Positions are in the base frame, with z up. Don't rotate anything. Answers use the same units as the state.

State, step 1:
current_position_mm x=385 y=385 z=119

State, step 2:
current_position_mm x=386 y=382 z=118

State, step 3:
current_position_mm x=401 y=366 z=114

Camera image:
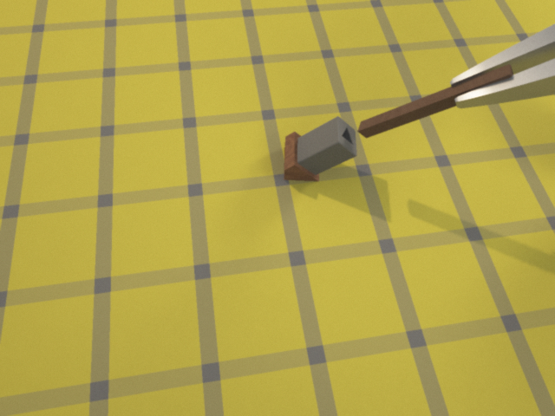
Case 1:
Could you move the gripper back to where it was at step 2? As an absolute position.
x=386 y=382 z=118

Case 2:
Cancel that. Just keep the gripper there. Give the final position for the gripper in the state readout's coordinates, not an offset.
x=401 y=366 z=114
